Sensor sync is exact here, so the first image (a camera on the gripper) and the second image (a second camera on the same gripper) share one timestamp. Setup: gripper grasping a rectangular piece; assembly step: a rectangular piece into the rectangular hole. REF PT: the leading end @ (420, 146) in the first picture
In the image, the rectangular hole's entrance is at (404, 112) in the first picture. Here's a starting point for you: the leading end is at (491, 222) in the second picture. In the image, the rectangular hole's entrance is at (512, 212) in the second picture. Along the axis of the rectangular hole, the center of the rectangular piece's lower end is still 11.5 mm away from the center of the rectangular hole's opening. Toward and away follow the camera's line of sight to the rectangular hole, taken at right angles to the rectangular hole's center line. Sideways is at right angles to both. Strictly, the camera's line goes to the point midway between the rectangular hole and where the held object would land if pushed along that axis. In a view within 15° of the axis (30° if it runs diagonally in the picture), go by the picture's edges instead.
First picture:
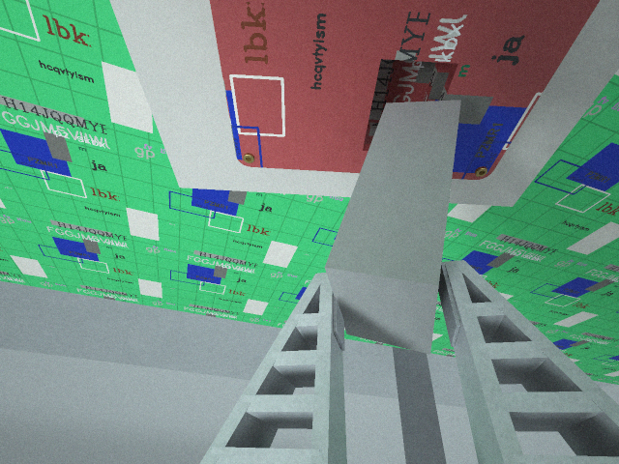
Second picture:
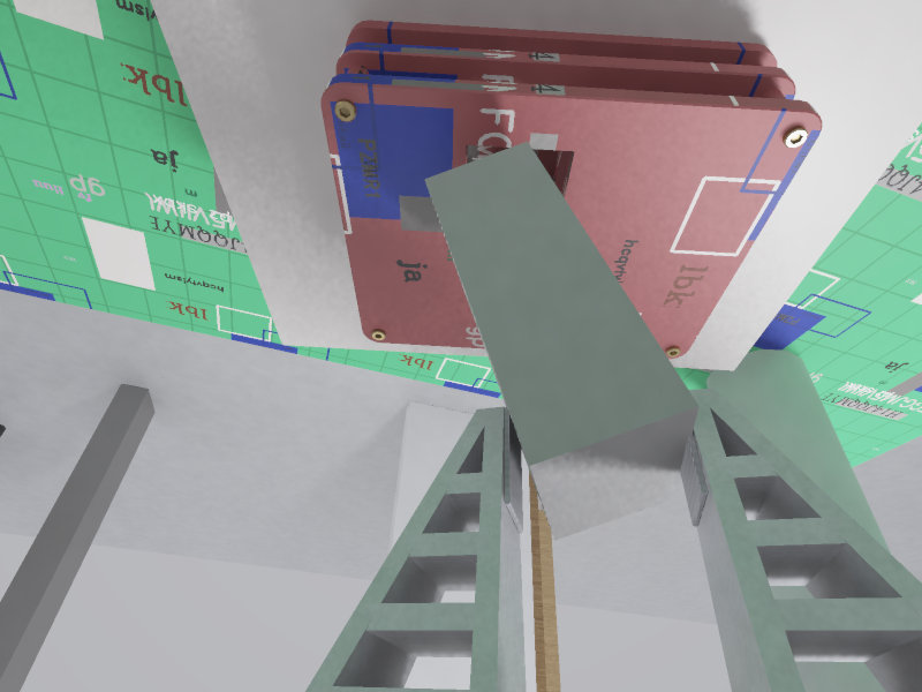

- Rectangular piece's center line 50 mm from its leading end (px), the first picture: (395, 260)
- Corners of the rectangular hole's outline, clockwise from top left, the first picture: (381, 59), (458, 63), (423, 154), (362, 150)
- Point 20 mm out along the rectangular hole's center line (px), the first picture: (413, 146)
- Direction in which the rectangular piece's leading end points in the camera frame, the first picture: [0.33, -0.75, 0.57]
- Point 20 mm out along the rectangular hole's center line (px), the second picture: (513, 267)
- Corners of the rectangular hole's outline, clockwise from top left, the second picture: (466, 145), (574, 151), (549, 267), (461, 262)
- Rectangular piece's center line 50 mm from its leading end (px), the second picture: (574, 398)
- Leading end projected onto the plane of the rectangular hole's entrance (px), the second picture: (491, 192)
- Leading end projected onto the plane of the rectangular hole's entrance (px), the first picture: (415, 127)
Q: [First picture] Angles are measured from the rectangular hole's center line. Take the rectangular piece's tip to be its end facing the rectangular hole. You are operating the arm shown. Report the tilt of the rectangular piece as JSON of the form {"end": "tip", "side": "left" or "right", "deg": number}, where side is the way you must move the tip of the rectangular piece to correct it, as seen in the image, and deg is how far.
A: {"end": "tip", "side": "left", "deg": 16}
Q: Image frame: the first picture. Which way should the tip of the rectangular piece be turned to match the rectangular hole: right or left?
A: Left
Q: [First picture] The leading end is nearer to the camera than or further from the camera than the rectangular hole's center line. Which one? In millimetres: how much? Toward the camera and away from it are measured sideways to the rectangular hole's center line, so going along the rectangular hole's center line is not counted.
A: Further, 8 mm
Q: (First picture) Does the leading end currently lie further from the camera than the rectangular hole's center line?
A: Yes
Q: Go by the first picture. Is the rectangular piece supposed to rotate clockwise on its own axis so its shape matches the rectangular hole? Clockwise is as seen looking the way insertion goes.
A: Yes
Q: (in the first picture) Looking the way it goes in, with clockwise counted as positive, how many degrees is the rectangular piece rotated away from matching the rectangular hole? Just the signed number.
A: -16
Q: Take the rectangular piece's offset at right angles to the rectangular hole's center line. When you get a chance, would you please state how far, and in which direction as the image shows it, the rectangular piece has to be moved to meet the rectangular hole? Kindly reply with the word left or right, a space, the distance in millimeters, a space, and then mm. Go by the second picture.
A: right 5 mm
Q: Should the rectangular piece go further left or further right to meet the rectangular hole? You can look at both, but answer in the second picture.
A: right
